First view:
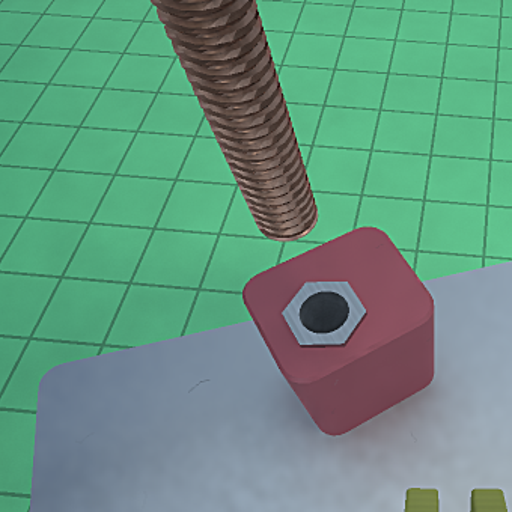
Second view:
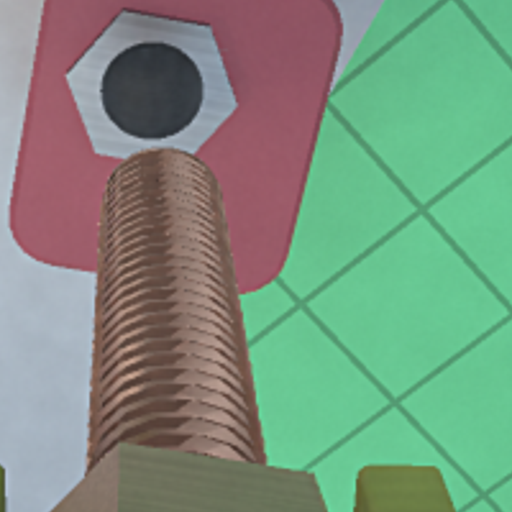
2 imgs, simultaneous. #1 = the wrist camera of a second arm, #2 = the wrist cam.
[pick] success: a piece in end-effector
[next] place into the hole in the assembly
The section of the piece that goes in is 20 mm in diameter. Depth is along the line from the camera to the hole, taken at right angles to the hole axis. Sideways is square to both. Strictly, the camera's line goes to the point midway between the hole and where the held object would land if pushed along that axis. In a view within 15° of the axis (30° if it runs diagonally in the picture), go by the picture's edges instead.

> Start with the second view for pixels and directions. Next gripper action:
It's lined up and straight, so slide it straight in.
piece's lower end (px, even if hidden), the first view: (288, 218)
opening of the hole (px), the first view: (324, 311)
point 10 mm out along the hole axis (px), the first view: (319, 299)
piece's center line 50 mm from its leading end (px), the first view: (230, 67)
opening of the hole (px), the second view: (152, 91)
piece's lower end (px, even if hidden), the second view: (161, 200)
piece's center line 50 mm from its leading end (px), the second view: (170, 356)
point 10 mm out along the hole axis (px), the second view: (153, 107)
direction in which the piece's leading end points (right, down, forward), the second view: [-0.01, -0.34, 0.94]
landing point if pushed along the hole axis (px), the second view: (153, 91)
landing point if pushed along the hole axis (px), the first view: (323, 311)
